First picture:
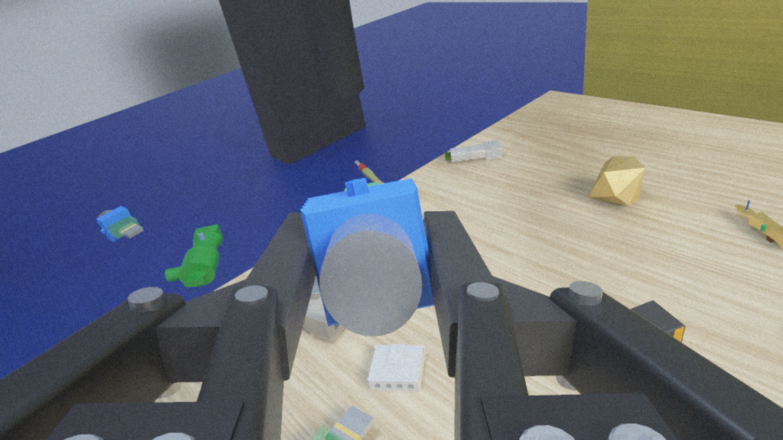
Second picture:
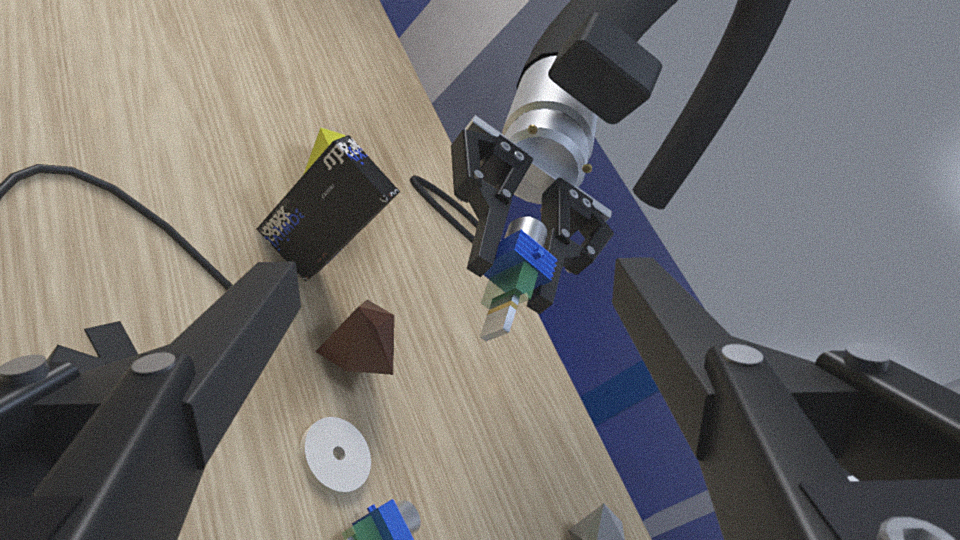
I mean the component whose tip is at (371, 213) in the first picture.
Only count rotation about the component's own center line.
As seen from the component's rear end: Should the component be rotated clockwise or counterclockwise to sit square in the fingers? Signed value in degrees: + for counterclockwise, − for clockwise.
-10.4
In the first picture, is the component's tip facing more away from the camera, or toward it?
away
